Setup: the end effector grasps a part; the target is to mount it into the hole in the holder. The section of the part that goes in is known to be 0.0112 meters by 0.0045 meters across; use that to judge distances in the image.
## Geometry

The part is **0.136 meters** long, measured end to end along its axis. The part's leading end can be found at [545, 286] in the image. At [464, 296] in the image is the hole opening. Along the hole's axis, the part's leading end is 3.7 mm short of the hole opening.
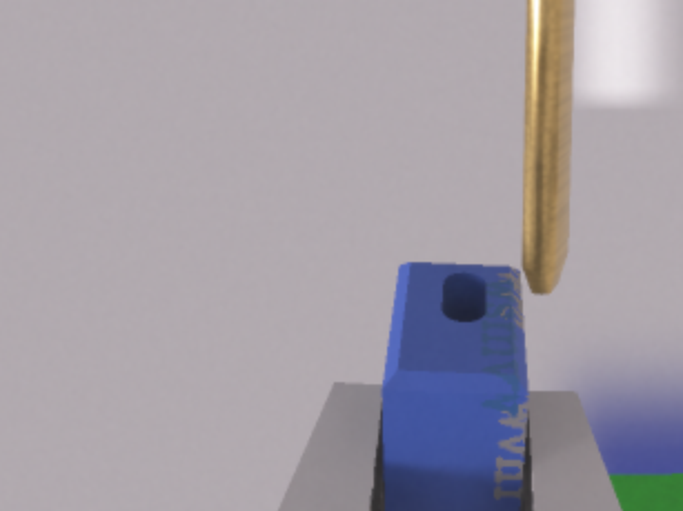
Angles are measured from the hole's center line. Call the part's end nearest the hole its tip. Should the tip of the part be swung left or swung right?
It should be swung left.
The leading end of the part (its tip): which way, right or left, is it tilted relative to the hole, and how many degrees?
Right, 3°
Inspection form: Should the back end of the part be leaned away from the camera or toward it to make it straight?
The back end should be leaned 13° toward the camera.
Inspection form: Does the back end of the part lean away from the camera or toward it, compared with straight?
The back end leans 13° away from the camera.
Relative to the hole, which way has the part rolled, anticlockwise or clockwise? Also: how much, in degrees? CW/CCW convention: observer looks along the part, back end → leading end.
18 degrees clockwise
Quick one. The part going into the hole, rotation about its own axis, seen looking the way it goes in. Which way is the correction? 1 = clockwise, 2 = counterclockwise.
2
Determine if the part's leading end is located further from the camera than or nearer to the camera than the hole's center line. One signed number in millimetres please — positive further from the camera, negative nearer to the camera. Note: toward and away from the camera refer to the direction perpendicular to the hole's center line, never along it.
-2.2
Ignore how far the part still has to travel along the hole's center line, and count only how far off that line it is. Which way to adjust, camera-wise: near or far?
Far.
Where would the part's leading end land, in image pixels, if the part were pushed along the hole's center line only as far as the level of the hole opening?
[543, 310]
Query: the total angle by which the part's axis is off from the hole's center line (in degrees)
13
